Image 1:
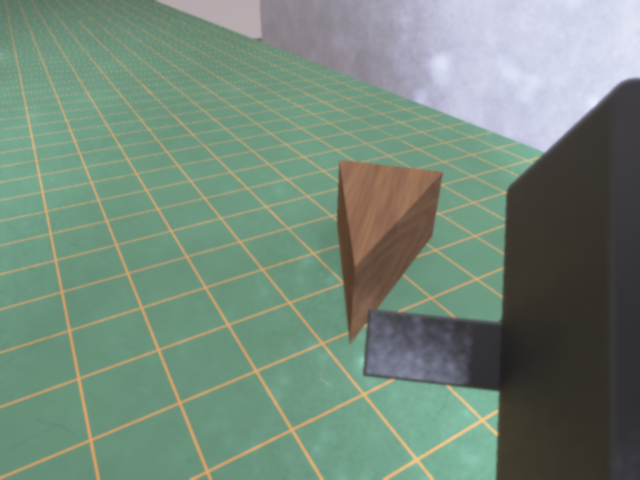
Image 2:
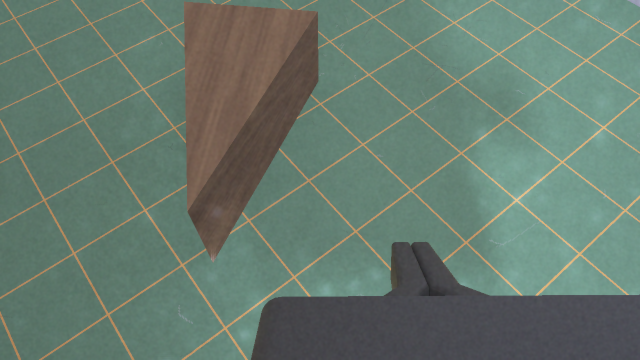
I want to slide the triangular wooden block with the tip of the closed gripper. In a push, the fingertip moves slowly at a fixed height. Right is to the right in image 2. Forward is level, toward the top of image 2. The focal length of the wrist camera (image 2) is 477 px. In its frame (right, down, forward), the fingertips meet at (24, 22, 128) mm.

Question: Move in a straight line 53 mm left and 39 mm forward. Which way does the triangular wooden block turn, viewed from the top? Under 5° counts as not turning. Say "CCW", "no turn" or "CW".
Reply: CW

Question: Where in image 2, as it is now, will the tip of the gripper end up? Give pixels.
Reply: (228, 146)

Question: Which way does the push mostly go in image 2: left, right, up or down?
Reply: left

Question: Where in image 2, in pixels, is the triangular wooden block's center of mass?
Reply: (240, 97)

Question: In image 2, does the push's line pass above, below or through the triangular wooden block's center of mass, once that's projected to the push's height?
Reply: Below it

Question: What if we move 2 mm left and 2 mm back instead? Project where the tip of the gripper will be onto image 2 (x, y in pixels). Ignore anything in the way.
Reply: (401, 267)

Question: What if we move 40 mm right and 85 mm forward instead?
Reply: (495, 44)

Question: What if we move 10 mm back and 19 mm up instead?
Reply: (427, 271)
